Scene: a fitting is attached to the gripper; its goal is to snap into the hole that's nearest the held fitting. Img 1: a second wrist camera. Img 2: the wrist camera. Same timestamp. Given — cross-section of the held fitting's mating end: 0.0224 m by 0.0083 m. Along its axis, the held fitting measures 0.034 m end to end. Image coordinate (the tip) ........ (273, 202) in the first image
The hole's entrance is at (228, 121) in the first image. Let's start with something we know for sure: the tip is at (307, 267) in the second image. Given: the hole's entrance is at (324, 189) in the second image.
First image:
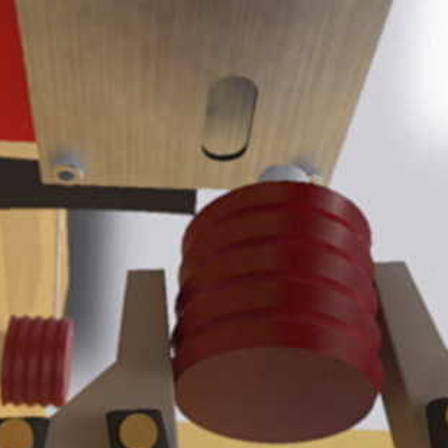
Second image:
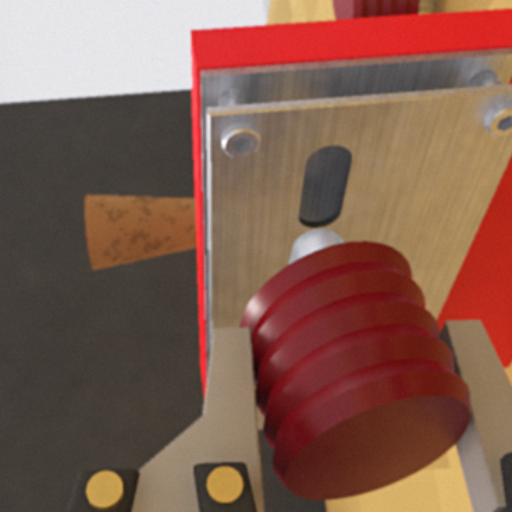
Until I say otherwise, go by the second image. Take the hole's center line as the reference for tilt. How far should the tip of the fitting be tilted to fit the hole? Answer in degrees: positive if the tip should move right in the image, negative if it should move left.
+5°

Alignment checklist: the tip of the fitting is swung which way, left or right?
left

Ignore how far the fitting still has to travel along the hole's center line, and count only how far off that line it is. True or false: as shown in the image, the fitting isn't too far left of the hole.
False

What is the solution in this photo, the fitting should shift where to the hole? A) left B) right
B

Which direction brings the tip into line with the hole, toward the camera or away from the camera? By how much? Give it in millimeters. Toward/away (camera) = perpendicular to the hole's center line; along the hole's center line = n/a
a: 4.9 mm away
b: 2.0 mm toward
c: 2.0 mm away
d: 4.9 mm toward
c

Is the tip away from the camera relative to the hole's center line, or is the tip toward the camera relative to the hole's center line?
Toward

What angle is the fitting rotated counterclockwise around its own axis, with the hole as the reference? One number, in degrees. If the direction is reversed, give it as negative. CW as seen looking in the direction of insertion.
-5

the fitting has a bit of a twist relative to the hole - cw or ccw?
cw

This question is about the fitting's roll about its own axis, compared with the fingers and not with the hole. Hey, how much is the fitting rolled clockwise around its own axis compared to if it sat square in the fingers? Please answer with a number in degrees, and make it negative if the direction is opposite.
+4
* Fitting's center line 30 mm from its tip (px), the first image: (270, 375)
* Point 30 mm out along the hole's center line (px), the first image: (235, 265)
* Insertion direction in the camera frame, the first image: [0.04, -0.78, 0.62]
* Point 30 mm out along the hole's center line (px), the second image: (364, 325)
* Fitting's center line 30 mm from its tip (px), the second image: (367, 429)
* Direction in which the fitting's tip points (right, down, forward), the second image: [-0.21, -0.76, 0.62]
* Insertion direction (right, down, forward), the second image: [-0.13, -0.77, 0.63]
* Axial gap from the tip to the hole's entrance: 17.6 mm
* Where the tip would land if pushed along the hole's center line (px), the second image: (289, 192)
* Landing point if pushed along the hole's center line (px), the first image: (266, 123)

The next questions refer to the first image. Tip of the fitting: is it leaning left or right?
Right.
